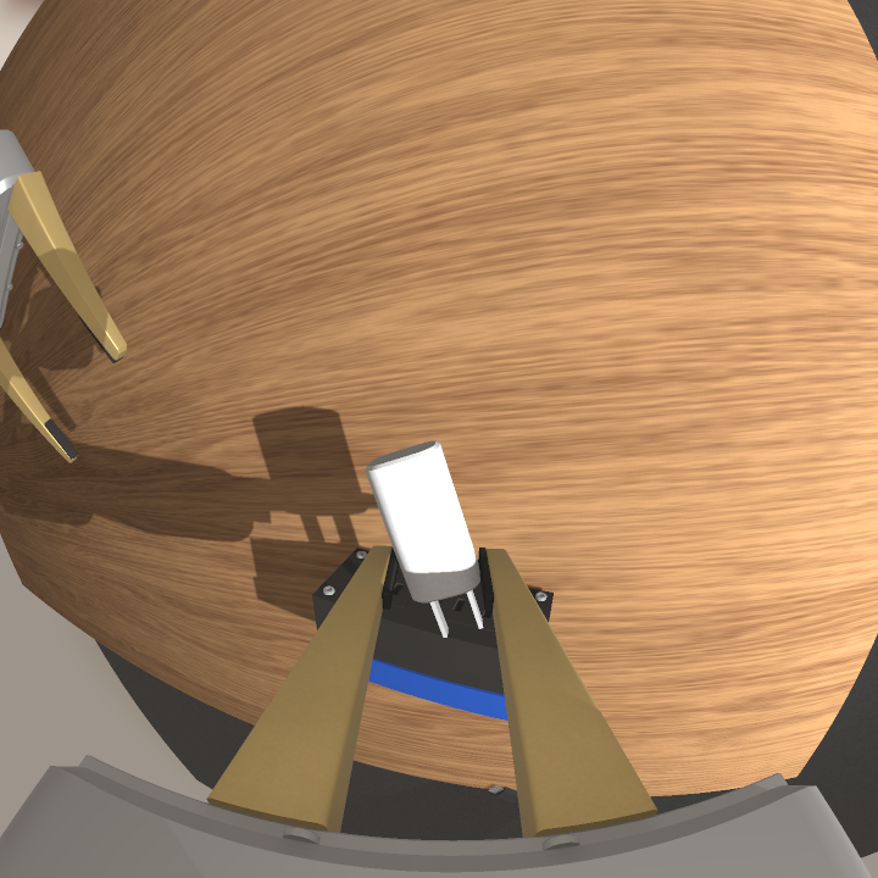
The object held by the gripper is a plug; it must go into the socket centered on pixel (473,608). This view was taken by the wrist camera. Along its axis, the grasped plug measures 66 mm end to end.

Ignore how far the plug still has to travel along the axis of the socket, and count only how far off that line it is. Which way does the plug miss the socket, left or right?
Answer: left

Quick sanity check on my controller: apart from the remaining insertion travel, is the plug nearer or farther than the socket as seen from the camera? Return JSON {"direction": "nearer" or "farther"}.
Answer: {"direction": "nearer"}

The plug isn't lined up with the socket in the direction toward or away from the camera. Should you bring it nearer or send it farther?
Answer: Farther

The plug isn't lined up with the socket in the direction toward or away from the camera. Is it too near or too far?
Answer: Too near

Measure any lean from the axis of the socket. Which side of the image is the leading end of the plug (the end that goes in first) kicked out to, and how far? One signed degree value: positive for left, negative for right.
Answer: -22°

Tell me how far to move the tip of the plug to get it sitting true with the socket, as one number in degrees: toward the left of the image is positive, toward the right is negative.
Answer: 22°

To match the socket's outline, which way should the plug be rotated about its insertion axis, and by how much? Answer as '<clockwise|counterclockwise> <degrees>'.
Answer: clockwise 18

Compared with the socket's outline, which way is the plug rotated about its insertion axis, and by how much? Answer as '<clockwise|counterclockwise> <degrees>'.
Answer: counterclockwise 18

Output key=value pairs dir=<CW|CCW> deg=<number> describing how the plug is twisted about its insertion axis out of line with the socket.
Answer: dir=CCW deg=18

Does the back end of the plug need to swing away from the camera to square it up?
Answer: No

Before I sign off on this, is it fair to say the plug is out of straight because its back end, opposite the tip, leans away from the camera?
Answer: Yes

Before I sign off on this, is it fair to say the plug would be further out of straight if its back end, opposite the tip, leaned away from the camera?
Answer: Yes
